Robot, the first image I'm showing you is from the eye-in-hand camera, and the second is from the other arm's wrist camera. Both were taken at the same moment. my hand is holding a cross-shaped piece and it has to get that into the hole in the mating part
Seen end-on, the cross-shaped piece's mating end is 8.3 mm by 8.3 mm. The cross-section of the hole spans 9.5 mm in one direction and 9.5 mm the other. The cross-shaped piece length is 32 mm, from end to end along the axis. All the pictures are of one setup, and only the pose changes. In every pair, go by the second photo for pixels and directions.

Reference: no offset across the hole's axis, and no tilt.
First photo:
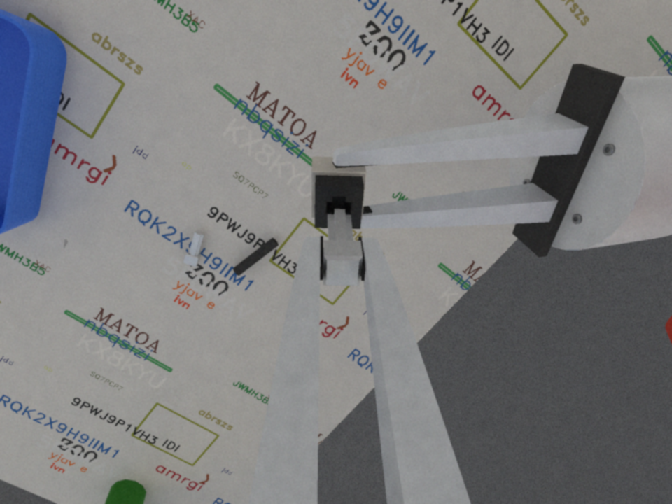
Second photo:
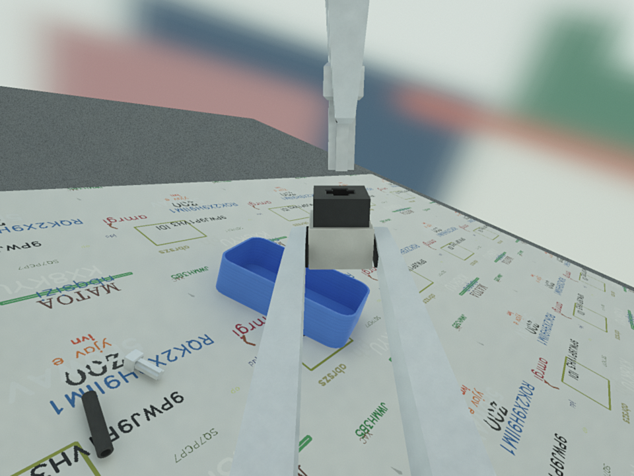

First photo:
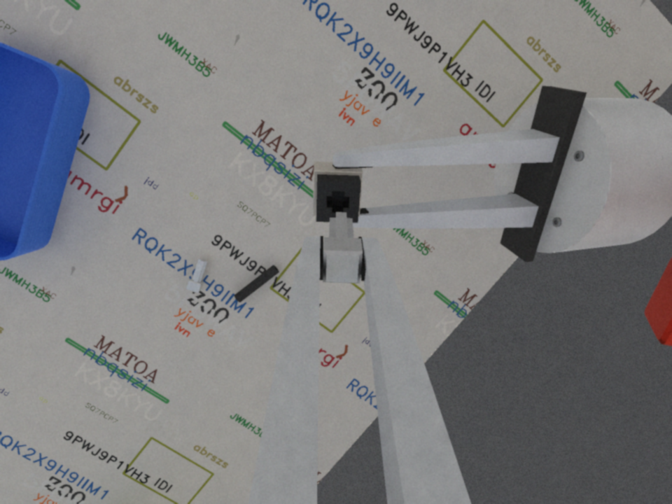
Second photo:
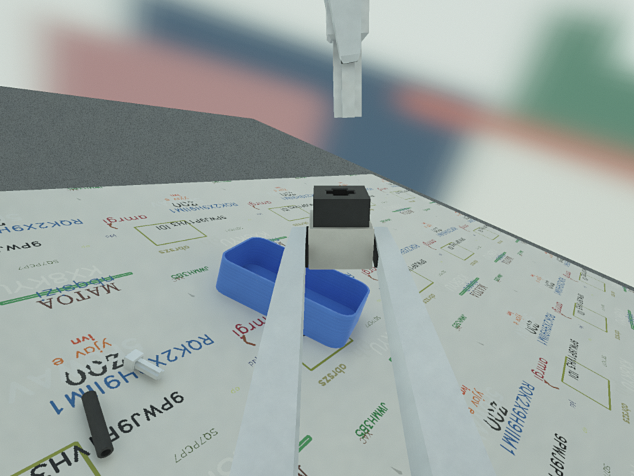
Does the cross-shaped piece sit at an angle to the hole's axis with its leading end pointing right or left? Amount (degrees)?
right, 2°
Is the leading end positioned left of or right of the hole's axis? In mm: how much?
right, 1.8 mm
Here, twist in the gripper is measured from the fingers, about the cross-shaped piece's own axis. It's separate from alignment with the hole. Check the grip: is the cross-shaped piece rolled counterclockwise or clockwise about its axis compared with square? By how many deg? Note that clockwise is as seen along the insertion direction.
0°
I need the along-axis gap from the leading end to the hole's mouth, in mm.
24.1 mm

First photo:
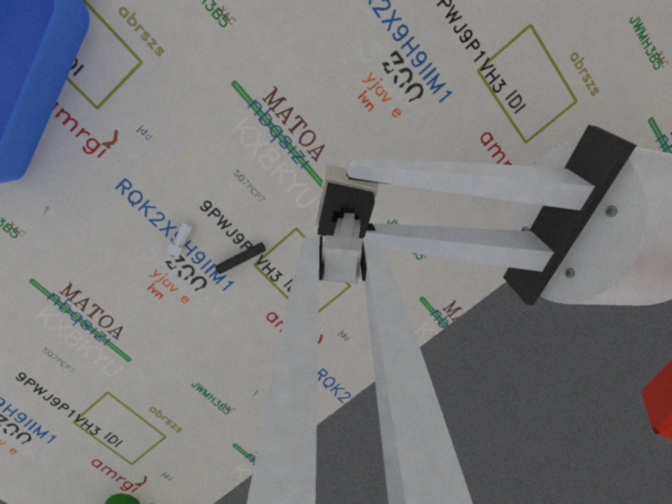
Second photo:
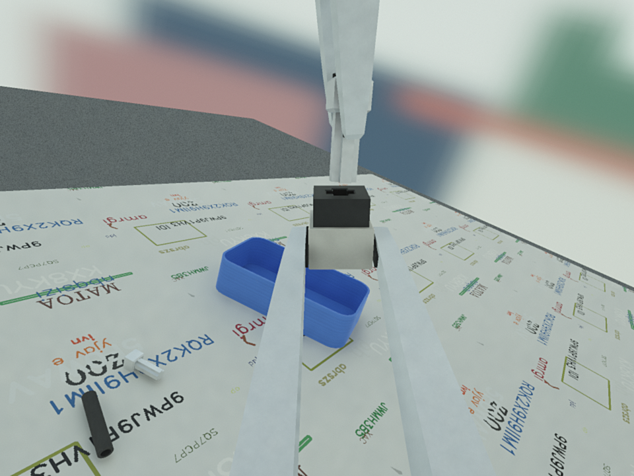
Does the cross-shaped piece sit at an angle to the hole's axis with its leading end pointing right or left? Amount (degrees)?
left, 3°
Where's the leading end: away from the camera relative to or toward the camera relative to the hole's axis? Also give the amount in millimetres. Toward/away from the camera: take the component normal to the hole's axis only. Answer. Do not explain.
toward, 1.3 mm
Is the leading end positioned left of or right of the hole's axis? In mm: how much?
right, 0.6 mm
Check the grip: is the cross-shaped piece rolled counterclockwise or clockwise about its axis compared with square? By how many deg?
0°
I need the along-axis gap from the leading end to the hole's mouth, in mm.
3.9 mm

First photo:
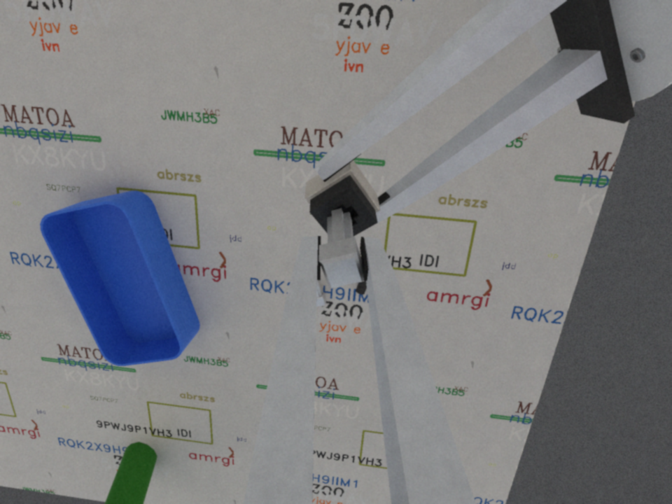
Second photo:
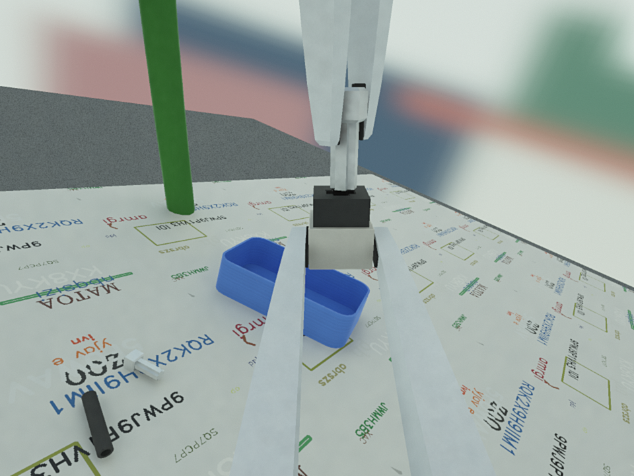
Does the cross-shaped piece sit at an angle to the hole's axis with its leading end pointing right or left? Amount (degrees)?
0°
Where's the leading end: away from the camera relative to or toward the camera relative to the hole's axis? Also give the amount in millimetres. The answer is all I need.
away, 1.4 mm
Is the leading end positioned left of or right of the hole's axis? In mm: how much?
right, 1.0 mm
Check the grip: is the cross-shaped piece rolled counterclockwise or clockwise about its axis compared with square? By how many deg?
counterclockwise, 18°
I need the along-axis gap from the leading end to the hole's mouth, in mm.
1.1 mm
